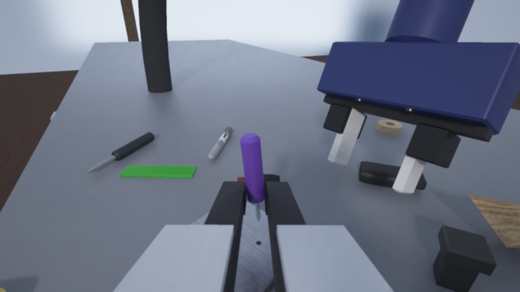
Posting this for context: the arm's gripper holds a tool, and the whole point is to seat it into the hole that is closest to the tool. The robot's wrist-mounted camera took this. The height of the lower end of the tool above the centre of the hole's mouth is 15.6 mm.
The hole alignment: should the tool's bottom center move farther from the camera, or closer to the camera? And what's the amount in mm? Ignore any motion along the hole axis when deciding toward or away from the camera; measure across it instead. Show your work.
Bottom at (259, 222), hole at (258, 243)
Gap along the axis ≈ 15.6 mm
Pushed straight in, it lands at (258, 240)
Its miss has a component of 2.4 px farther from the camera
Scale that way ≈ 1.23 px/mm
Offset = 2.4 / 1.23 = 2.0 mm
So: 2.0 mm closer
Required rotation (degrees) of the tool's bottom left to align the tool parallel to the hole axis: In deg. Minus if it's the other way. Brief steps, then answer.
Bottom at (259, 222)
50 mm back along its center line: (251, 149)
If it were straight, that would be at (260, 149)
The difference has a component of 9.1 px left
At about 1.9 px/mm, that's 9.1 / 1.9 = 4.8 mm
Its top leans asin(4.8 / 50) = 6° that way, so its bottom points right
So: 6
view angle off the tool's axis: 48°
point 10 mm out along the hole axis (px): (258, 231)
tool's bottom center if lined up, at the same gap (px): (259, 224)
